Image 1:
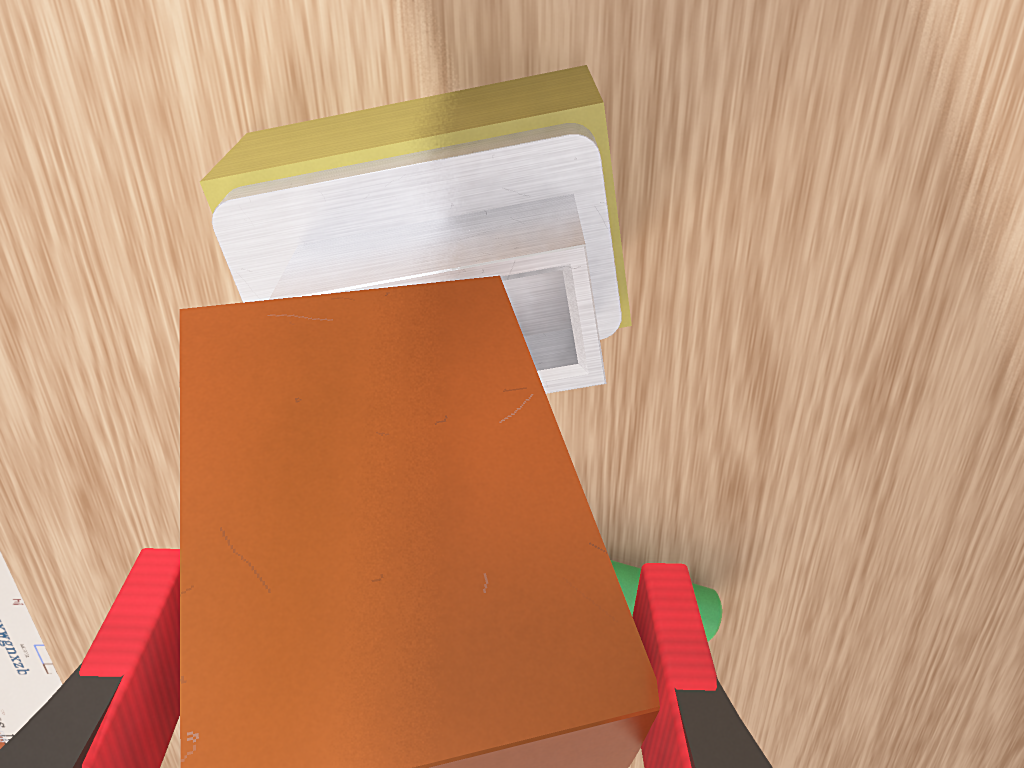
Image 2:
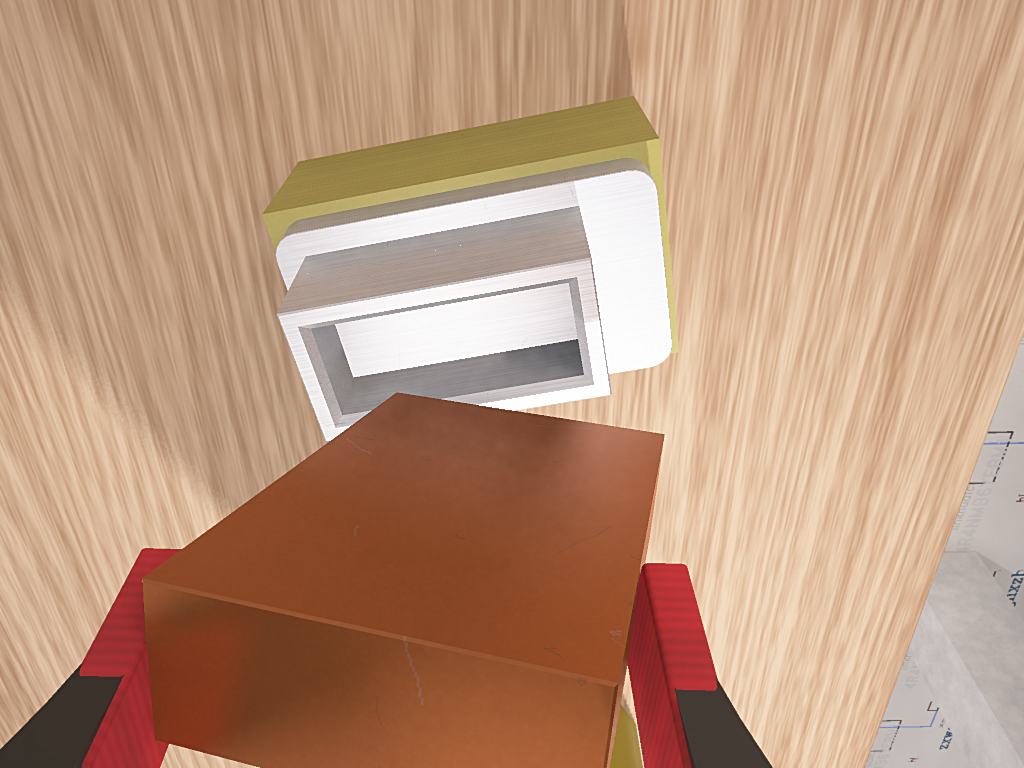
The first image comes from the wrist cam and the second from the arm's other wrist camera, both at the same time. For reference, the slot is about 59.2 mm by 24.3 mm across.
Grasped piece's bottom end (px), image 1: (350, 335)
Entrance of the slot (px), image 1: (442, 345)
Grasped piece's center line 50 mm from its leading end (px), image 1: (393, 556)
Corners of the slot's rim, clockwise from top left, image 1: (300, 320), (563, 273), (579, 368), (333, 409)
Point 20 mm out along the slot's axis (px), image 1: (437, 392)
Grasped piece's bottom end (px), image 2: (521, 463)
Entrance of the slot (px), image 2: (449, 356)
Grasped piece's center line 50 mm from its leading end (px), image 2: (451, 572)
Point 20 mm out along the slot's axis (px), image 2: (444, 404)
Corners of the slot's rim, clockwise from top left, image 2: (309, 332), (569, 286), (584, 379), (341, 420)
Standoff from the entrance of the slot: 21.5 mm
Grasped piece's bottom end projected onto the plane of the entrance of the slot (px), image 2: (519, 408)
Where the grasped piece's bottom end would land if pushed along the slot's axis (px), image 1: (365, 288)
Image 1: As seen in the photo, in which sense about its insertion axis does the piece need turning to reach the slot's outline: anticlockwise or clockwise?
anticlockwise
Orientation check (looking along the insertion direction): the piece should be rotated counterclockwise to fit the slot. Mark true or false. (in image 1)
True
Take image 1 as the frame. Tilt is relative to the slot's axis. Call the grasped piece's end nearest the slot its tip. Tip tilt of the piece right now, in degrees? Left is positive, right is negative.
+18°
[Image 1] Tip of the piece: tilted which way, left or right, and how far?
18° to the left
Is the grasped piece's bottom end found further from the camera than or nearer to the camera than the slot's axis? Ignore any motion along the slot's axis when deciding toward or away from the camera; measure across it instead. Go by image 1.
Nearer
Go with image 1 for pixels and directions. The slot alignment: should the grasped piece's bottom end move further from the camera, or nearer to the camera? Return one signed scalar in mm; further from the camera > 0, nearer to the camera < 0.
+9.9
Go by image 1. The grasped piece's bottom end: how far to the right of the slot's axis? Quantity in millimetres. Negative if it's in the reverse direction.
-19.2
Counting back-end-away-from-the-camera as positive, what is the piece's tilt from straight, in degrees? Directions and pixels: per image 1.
13 degrees
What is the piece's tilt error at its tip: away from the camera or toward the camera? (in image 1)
The tip is off by 13° toward the camera.
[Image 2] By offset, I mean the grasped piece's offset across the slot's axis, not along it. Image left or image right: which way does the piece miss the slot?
Image right
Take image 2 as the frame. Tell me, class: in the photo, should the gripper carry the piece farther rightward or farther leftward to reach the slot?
It should carry it farther leftward.
